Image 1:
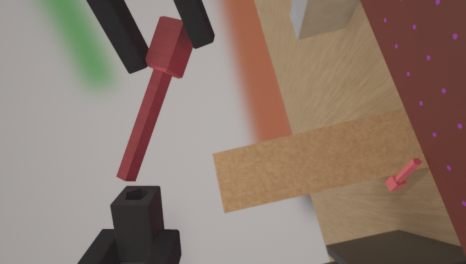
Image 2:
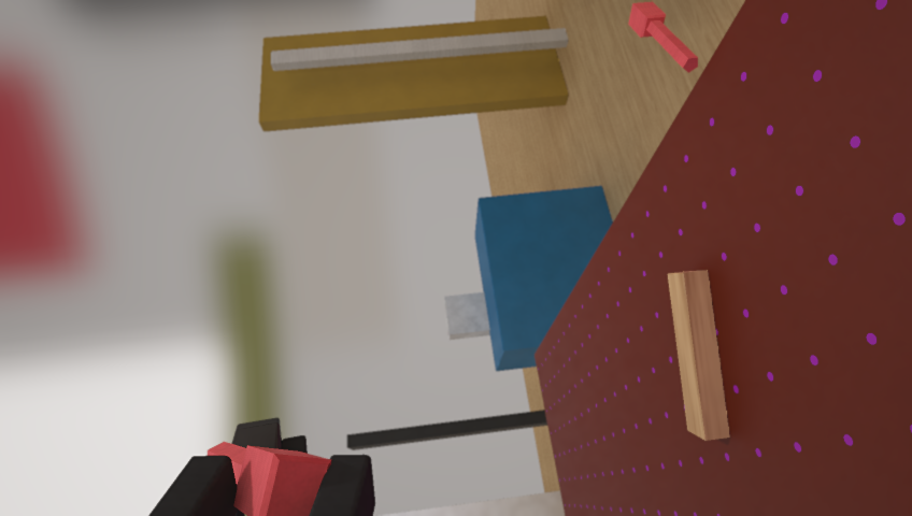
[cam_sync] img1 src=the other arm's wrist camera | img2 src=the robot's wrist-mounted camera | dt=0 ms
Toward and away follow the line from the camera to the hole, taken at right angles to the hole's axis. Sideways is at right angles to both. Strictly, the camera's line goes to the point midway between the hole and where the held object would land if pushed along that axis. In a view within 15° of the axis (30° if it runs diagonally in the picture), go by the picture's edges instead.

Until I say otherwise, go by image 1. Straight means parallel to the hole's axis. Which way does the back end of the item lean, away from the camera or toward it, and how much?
Away from the camera, 5 degrees.
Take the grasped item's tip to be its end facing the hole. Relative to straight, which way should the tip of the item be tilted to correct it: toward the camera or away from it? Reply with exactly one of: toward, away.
away
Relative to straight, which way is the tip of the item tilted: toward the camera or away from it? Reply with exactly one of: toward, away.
toward
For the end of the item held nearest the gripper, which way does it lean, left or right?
right
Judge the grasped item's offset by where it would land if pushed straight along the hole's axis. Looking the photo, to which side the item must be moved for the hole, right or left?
Right
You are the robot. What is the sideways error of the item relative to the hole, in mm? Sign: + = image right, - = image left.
-3.0 mm
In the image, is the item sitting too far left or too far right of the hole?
Left
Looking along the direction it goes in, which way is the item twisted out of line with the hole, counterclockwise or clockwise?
It's twisted 22° clockwise out of line.
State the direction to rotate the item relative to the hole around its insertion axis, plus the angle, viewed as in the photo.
counterclockwise, 22°
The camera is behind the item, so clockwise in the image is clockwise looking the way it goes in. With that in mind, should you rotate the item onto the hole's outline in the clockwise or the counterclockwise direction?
Rotate it in the counterclockwise direction.
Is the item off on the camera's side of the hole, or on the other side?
the other side
